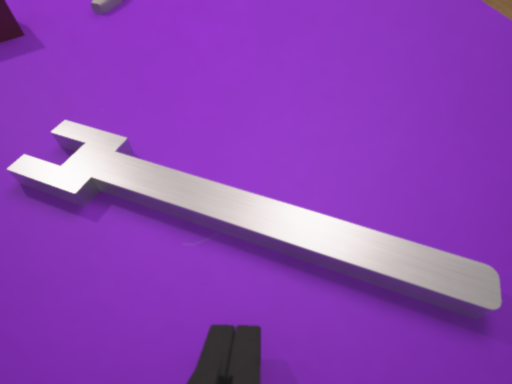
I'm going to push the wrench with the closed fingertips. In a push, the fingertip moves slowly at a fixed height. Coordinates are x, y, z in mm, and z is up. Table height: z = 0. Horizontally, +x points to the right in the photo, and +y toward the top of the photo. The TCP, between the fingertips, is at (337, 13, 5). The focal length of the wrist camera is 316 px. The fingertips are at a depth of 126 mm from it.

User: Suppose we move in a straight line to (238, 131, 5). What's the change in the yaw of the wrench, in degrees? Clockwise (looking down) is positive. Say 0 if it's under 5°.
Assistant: 16
